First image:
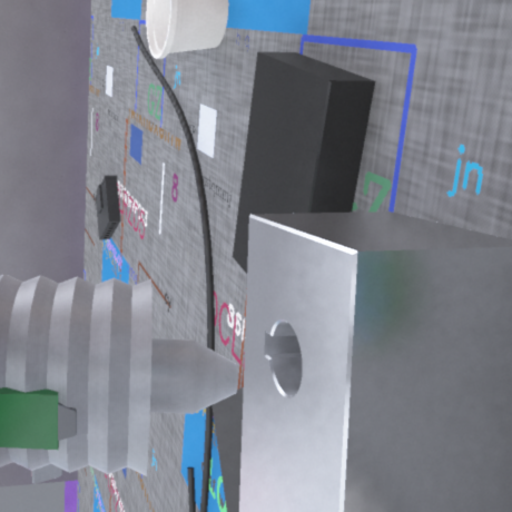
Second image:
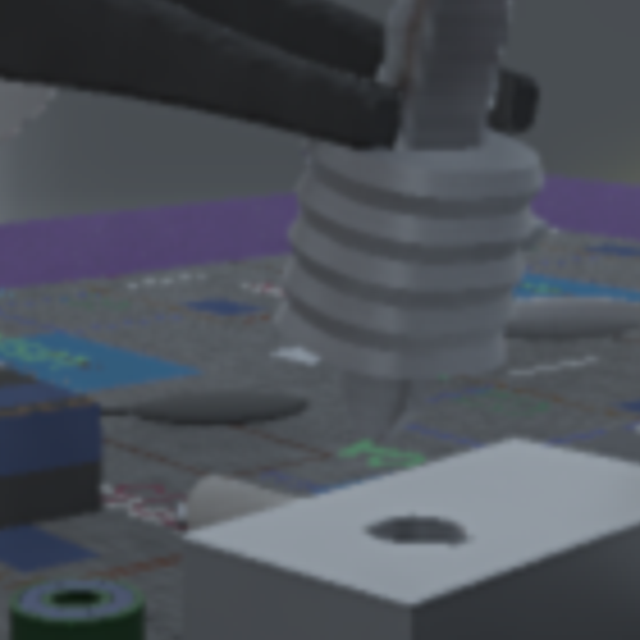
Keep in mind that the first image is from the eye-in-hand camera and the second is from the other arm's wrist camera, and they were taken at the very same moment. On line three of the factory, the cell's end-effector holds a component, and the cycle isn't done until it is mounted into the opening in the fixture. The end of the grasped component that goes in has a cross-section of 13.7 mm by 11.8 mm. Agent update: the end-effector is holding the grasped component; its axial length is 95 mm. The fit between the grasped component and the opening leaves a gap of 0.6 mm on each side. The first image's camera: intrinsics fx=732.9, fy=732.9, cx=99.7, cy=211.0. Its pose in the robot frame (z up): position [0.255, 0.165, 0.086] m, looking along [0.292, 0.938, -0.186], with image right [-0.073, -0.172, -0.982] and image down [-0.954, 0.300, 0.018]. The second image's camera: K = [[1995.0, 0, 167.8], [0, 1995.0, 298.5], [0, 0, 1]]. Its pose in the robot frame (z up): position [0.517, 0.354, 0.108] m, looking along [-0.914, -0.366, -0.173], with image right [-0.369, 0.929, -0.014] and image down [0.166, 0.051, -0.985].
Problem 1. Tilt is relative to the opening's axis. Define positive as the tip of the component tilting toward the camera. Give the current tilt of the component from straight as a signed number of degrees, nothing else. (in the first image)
12
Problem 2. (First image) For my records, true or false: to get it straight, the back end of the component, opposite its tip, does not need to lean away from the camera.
True
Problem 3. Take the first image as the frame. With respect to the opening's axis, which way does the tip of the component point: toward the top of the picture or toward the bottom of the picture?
Down
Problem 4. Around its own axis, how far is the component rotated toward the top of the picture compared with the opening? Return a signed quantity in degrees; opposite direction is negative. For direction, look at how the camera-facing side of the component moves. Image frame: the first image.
-12
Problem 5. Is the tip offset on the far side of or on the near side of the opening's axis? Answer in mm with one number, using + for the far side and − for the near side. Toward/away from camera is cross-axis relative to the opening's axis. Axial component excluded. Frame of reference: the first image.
-7
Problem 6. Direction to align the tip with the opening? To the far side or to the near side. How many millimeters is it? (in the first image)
7 mm to the far side
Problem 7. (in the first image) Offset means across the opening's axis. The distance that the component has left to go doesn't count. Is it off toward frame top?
No
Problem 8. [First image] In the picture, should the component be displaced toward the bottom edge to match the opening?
No
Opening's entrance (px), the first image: (284, 358)
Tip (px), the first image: (235, 378)
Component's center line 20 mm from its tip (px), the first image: (112, 373)
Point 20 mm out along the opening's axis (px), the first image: (175, 364)
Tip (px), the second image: (371, 432)
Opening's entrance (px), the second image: (414, 529)
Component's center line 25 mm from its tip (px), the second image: (404, 260)
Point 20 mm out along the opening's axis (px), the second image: (415, 383)
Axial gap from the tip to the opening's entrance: 12 mm
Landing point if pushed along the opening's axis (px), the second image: (371, 518)
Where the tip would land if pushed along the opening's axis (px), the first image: (304, 373)
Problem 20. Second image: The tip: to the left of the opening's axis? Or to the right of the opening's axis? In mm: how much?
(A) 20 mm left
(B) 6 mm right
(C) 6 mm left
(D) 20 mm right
C
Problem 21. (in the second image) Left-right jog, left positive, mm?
-6 mm
